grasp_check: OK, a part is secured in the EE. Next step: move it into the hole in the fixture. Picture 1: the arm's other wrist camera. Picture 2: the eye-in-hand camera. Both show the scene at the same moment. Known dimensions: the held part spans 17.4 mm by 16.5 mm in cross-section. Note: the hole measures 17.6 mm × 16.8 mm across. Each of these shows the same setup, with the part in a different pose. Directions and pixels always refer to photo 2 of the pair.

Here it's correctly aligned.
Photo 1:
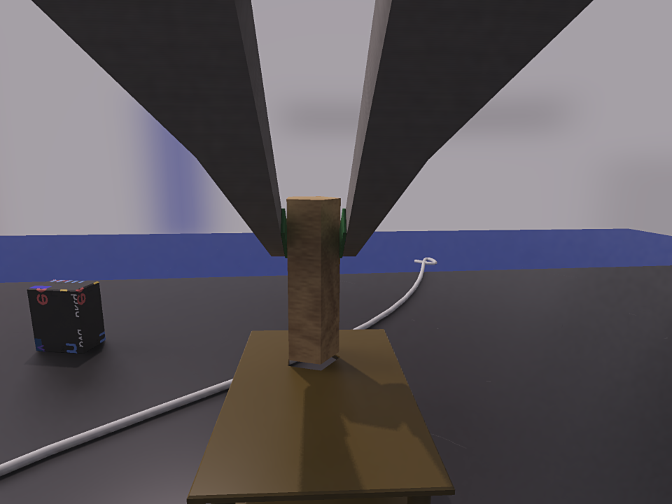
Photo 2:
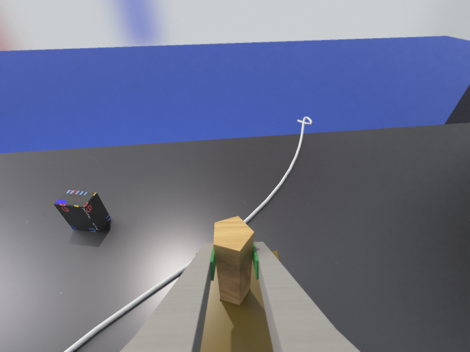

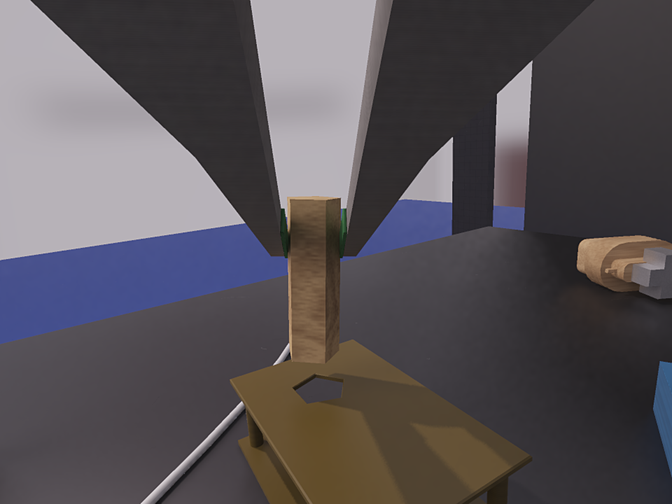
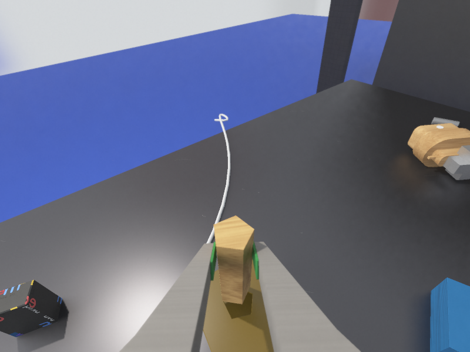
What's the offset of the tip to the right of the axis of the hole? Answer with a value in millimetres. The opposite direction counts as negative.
-1
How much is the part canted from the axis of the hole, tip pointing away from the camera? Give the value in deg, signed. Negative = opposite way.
-1.0
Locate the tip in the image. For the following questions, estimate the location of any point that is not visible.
(234,288)
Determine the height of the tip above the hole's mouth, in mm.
12 mm

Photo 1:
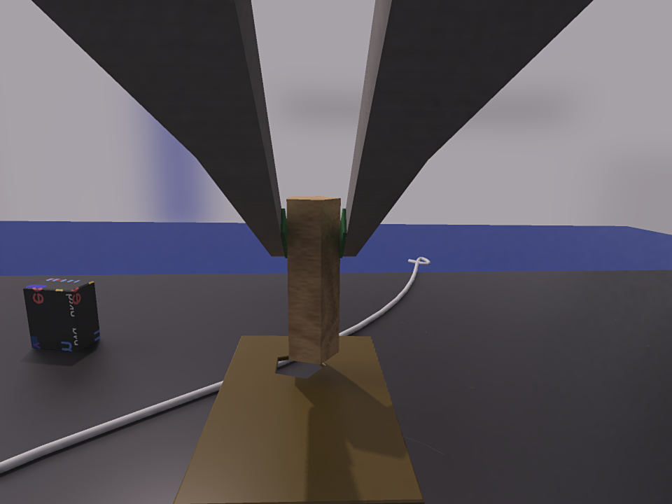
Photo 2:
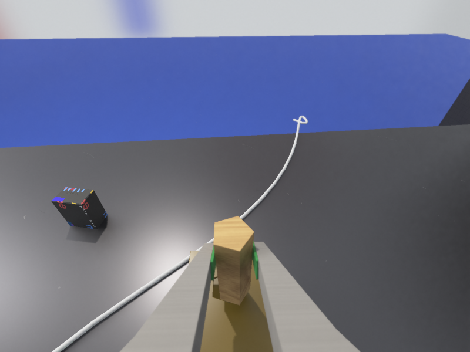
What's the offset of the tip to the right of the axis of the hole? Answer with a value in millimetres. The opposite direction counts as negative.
5
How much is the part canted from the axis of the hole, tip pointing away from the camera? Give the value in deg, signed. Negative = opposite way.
-1.3
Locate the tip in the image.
(233,288)
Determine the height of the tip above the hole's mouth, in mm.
7 mm

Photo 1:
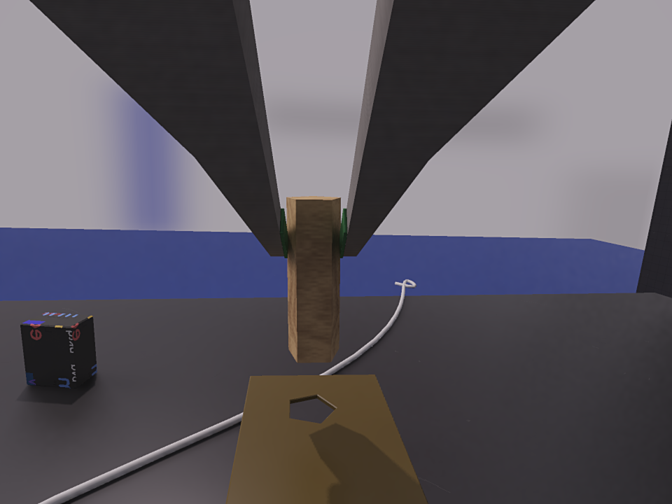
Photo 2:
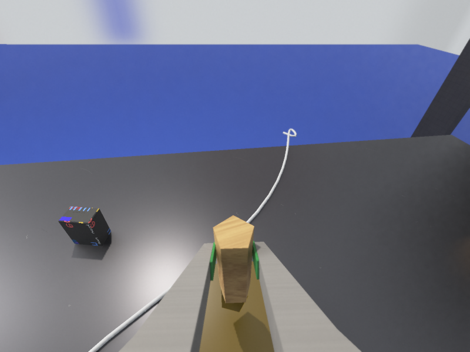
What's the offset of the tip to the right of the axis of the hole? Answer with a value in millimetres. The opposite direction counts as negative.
1
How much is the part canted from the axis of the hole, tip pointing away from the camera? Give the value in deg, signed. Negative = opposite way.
0.2
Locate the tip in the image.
(235,288)
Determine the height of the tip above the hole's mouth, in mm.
24 mm

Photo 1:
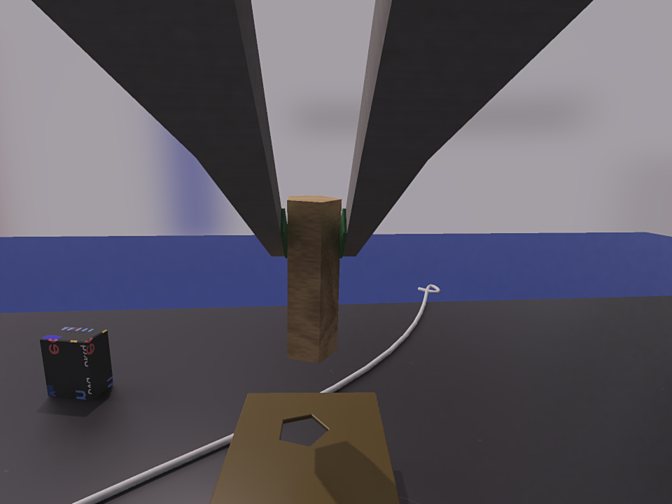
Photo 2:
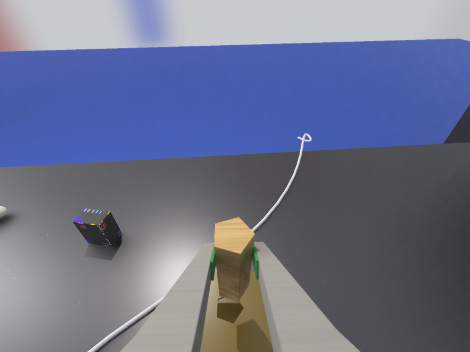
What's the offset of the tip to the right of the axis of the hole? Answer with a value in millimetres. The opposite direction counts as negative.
3
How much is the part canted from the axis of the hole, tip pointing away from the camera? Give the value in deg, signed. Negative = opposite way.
2.9
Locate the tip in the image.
(232,285)
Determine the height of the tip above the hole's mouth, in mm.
30 mm
